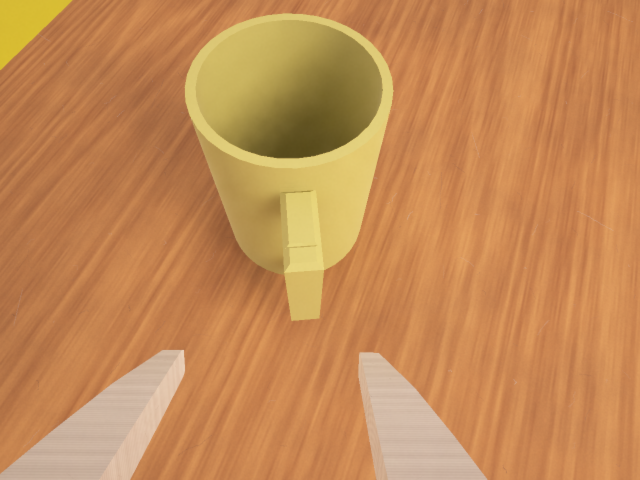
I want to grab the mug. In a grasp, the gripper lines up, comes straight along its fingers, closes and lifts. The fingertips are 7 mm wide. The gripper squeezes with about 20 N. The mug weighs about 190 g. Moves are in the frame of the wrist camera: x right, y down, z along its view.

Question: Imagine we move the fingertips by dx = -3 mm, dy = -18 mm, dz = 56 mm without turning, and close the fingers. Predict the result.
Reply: It's held firmly, and lifts cleanly.

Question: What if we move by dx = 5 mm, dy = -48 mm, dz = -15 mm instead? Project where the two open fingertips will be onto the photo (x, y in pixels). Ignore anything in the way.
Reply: [184, 169] and [387, 174]

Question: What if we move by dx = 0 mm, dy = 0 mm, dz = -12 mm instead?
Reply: [167, 375] and [363, 377]

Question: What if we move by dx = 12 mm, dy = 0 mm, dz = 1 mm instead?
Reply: [231, 356] and [403, 359]

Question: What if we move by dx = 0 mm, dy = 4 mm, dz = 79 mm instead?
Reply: [241, 317] and [342, 319]

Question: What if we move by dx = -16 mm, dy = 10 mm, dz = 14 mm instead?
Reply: [147, 380] and [302, 382]

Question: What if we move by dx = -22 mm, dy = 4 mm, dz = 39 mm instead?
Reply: [159, 339] and [287, 341]
